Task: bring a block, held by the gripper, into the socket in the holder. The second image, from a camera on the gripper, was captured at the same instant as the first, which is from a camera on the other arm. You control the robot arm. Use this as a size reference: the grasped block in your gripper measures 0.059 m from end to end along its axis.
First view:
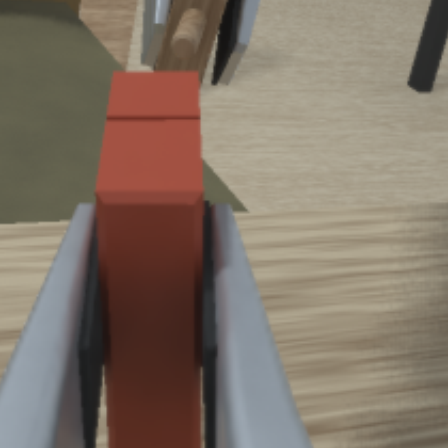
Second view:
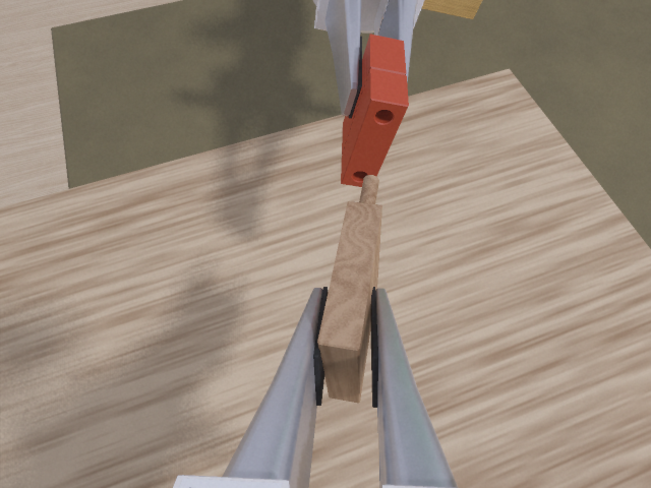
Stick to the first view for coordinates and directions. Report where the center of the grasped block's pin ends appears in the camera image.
x=161, y=121

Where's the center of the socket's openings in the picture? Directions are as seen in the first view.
x=158, y=195

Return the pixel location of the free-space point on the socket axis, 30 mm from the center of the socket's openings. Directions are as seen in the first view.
x=161, y=113

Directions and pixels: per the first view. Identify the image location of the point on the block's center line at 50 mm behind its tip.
x=197, y=26

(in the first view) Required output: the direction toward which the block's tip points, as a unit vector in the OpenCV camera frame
[-0.19, 0.44, -0.88]

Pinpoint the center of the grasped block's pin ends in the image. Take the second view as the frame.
x=370, y=210

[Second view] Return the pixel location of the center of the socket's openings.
x=371, y=149

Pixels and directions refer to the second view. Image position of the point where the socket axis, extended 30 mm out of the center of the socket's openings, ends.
x=372, y=214

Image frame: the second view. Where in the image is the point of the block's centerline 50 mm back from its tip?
x=346, y=348

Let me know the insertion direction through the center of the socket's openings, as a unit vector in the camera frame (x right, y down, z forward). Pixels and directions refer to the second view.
[0.05, -0.85, 0.53]

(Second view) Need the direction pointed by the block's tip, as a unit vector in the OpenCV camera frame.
[0.20, -0.82, 0.54]

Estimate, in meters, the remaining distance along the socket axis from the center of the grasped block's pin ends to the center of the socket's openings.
0.0279 m

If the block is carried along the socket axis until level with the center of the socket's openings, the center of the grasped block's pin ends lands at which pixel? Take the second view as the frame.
x=370, y=150

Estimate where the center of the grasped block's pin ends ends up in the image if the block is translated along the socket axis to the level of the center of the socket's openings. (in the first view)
x=159, y=199

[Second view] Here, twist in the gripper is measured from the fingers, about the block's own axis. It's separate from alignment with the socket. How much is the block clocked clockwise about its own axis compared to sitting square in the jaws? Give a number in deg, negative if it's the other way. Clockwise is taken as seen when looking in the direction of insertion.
0

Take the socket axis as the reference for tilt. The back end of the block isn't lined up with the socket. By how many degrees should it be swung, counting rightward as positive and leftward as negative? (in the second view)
+8°

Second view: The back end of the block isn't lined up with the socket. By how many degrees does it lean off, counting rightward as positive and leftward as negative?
-8°

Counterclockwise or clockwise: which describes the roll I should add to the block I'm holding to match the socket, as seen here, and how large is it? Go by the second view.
Clockwise, 15°.

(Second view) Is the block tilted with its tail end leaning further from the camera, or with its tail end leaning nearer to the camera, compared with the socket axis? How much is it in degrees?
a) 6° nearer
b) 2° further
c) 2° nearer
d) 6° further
c

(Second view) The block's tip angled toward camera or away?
away
